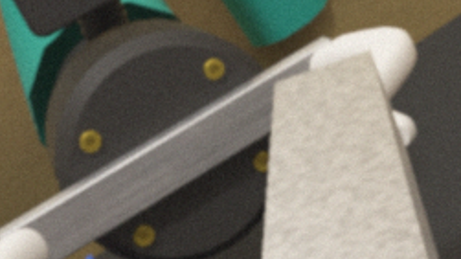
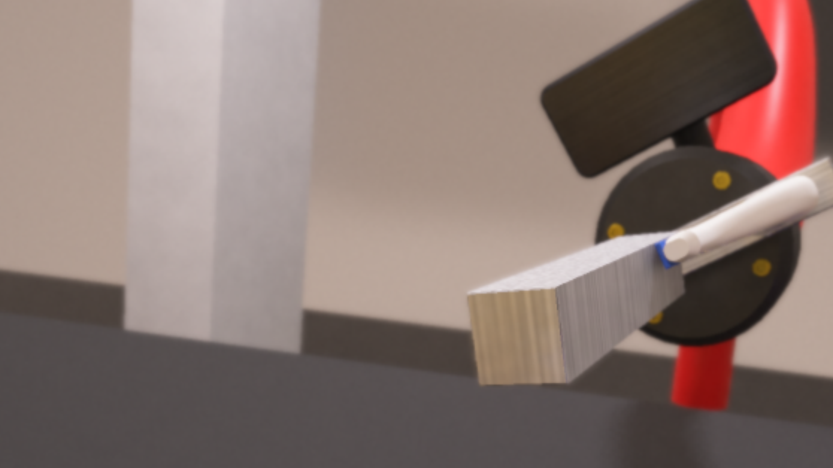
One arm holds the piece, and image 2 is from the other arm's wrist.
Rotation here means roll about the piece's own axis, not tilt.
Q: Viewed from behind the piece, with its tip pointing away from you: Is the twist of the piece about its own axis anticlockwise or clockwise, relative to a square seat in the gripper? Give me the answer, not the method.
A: anticlockwise
